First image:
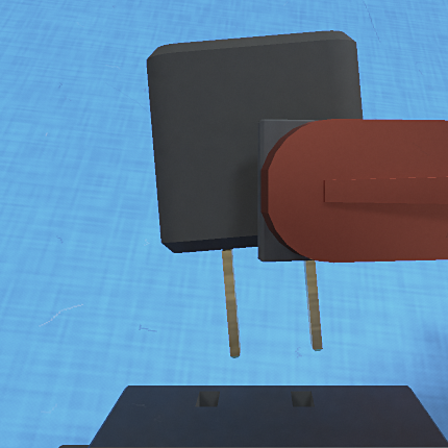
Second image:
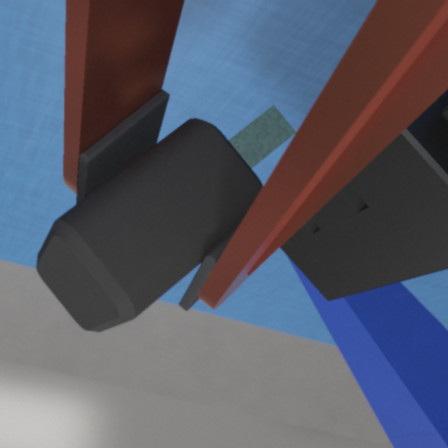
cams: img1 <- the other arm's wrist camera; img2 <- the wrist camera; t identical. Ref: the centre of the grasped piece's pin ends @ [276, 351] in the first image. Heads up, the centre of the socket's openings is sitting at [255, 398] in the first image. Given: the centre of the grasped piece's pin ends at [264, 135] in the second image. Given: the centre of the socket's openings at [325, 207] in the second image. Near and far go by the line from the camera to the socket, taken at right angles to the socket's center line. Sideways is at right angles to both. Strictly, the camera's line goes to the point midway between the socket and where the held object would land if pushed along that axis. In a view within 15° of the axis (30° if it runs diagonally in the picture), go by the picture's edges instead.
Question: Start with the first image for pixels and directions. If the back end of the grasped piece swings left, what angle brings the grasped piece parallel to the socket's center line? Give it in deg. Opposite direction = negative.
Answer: -5
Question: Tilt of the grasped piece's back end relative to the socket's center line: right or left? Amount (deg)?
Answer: 5° left
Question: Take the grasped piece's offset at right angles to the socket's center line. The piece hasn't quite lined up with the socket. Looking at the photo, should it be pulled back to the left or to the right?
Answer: It should be pulled back to the left.
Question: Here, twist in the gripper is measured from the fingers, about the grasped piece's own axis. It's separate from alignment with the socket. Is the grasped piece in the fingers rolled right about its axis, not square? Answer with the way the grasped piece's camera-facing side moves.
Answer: no
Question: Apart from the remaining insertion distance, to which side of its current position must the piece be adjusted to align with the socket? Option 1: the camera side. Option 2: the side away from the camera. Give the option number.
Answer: 1
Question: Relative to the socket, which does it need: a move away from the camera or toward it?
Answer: toward
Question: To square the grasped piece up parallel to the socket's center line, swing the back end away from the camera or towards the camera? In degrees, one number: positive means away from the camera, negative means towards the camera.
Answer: -3
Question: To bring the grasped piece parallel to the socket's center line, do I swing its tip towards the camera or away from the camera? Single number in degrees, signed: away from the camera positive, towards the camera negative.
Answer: 3
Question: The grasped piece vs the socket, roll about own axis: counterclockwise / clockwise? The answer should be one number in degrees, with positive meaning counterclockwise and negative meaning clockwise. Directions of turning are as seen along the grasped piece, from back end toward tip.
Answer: 0
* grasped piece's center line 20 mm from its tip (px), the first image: [265, 224]
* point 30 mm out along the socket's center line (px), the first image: [255, 175]
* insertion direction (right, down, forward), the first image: [0.00, 1.00, 0.04]
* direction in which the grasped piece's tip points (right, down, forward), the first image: [0.08, 1.00, -0.01]
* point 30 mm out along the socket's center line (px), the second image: [229, 305]
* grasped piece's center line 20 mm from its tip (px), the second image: [189, 195]
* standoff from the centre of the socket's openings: 2 mm
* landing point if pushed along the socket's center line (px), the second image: [272, 128]
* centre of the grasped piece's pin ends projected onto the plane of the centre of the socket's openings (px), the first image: [276, 366]
